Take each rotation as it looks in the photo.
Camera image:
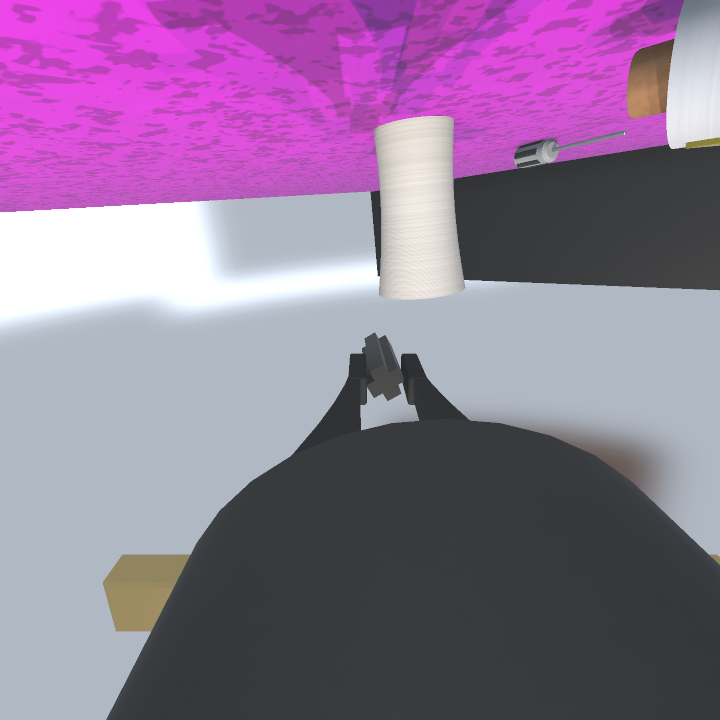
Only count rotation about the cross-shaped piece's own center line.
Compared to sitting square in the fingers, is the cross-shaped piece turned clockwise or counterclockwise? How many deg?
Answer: 30.7 degrees counterclockwise
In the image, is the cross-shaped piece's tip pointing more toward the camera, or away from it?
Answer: away
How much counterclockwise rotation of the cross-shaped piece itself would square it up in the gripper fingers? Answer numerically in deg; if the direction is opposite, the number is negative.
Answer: -30.7
